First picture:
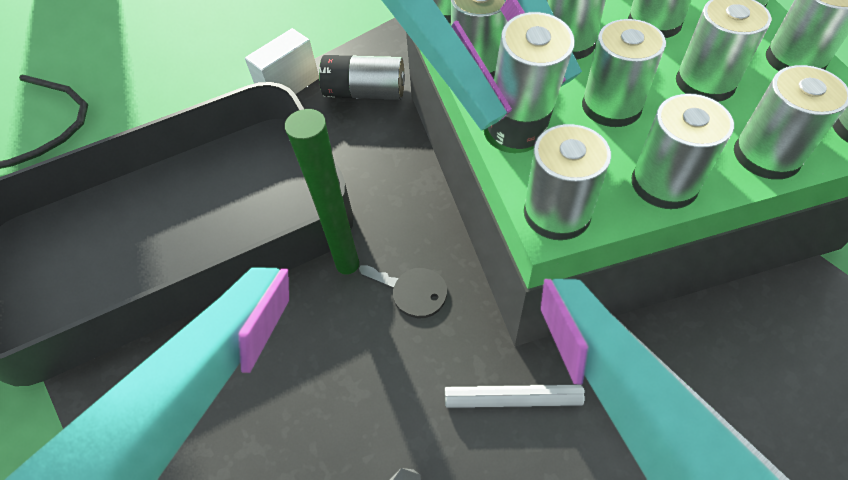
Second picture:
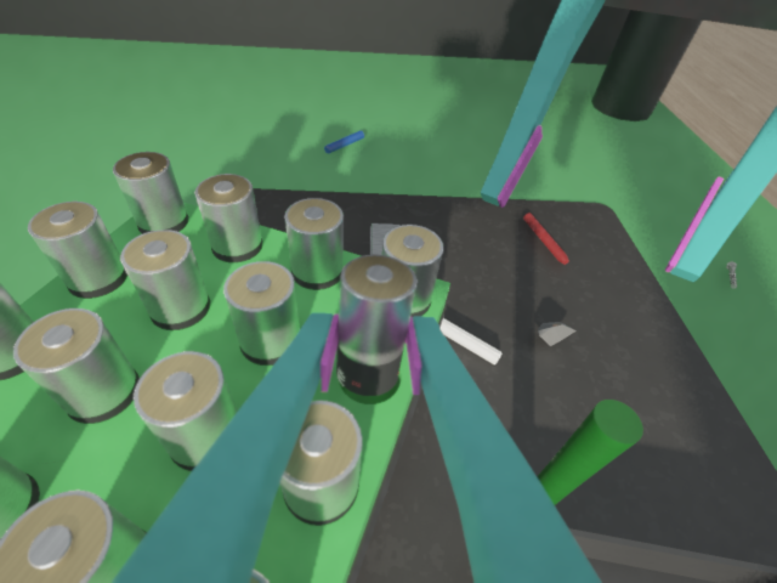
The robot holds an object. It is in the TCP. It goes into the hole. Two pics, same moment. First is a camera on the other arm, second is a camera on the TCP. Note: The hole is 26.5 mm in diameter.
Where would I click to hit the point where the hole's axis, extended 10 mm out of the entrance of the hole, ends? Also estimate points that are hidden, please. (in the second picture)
(371,362)
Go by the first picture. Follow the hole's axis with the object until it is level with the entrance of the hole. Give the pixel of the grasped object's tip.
(516,130)
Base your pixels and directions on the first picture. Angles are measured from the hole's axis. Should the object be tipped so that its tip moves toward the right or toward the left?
Its tip should move toward the right.
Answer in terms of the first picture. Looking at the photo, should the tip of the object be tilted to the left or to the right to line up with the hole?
To the right.
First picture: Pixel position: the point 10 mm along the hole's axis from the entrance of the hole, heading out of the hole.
(515,113)
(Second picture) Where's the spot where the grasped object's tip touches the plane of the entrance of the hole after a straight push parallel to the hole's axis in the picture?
(367,374)
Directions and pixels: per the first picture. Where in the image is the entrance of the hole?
(513,130)
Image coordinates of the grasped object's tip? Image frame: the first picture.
(516,124)
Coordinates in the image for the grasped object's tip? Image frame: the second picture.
(367,370)
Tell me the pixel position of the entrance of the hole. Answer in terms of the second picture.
(369,375)
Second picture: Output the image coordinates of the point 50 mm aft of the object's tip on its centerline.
(379,276)
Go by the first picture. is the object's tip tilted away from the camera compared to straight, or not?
yes
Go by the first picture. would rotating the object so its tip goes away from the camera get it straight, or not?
no
